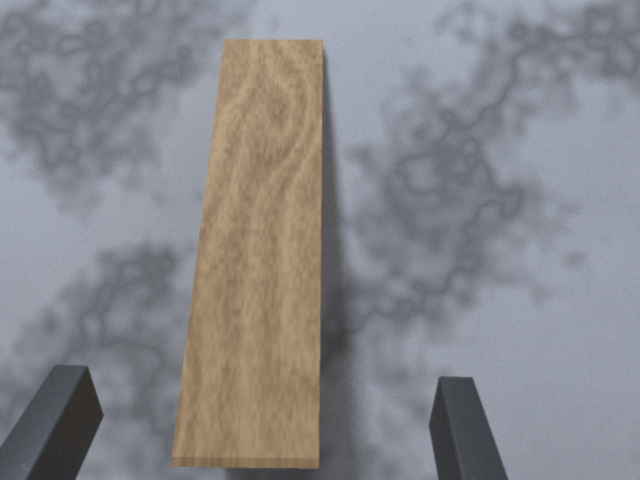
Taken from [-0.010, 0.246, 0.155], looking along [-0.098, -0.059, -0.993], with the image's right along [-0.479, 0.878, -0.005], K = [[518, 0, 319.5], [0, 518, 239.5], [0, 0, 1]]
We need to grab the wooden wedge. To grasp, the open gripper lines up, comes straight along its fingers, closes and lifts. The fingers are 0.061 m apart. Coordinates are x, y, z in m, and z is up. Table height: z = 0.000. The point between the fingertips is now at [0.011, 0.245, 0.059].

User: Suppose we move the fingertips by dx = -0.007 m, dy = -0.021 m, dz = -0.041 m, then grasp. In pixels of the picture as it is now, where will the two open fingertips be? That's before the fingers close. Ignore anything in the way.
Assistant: [110, 300] and [341, 307]

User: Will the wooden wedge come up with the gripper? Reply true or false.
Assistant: true

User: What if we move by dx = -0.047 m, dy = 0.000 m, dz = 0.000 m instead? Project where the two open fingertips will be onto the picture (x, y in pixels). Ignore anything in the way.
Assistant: [224, 170] and [546, 178]

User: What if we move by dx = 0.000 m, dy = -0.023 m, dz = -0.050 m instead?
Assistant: [104, 320] and [322, 326]
